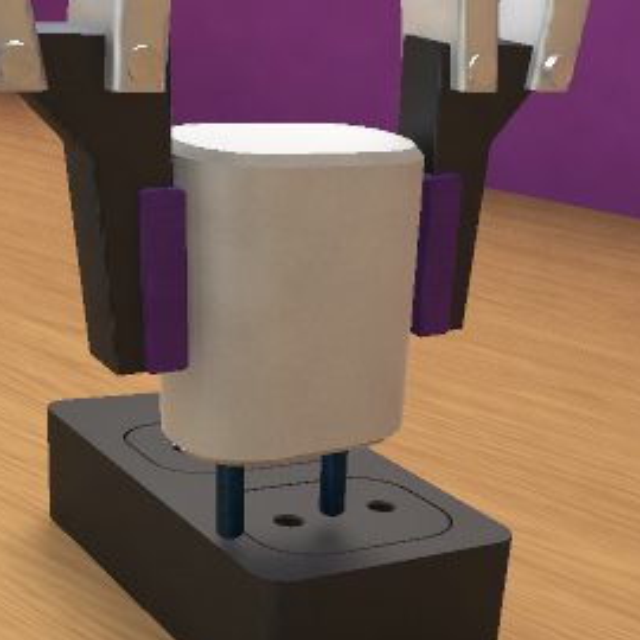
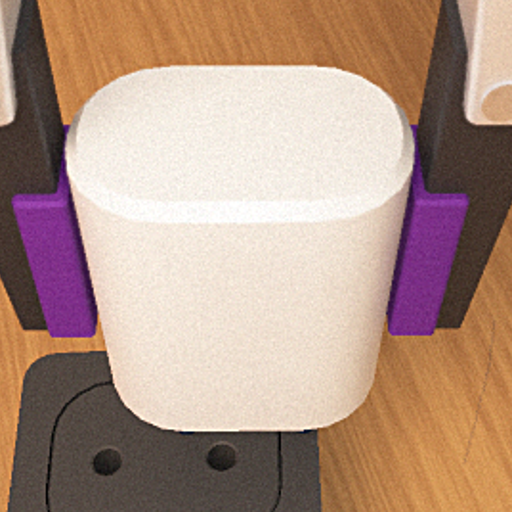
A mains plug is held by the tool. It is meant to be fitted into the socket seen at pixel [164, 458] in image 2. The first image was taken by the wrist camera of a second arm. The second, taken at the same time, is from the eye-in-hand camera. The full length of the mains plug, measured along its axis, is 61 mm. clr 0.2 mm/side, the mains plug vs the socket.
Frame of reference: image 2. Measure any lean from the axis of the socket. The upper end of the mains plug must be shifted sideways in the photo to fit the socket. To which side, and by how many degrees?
Left, 4°
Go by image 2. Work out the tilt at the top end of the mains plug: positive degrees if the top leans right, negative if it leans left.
+4°
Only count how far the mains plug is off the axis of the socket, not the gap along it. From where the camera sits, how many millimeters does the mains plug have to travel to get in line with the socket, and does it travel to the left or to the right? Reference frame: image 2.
14.2 mm, to the left
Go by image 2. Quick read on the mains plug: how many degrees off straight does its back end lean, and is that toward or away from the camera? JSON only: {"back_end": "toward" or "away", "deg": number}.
{"back_end": "away", "deg": 3}
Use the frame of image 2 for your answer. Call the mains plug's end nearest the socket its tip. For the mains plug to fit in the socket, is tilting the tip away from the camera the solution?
Yes
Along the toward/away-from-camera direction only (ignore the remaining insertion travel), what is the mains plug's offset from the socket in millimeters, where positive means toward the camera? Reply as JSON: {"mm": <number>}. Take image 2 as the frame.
{"mm": -1.7}
